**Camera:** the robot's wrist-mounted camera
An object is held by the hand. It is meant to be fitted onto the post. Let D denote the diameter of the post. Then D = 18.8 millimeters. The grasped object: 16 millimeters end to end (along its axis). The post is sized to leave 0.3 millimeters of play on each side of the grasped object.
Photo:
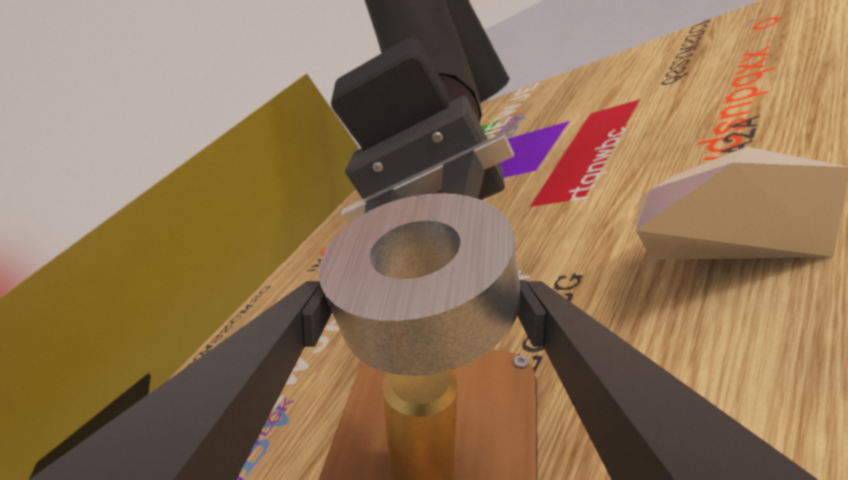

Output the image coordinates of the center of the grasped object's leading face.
[429, 302]
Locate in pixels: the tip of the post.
[419, 379]
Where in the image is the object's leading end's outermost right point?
[519, 288]
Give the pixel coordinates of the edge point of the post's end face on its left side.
[390, 380]
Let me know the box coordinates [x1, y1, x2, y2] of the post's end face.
[390, 357, 449, 404]
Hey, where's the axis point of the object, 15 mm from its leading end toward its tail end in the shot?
[415, 250]
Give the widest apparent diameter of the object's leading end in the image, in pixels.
183 px
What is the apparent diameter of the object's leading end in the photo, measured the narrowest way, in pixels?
126 px
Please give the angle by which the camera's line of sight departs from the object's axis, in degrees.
47°
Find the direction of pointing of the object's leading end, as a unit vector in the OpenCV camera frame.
[0.20, 0.79, 0.59]
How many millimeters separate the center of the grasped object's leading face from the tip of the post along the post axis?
23.0 mm
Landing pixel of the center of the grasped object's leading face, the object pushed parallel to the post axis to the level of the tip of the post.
[429, 371]
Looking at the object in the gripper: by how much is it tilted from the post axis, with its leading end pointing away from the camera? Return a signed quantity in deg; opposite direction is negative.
3
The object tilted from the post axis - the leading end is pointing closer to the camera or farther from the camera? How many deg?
farther, 3°
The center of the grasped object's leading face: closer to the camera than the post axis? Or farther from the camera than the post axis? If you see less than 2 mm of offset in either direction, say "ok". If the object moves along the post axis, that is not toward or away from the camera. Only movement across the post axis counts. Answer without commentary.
farther
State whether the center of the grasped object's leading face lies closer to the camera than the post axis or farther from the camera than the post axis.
farther
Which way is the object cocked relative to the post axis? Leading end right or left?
right
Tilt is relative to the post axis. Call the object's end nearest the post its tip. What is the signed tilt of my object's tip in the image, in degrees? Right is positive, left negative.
11°
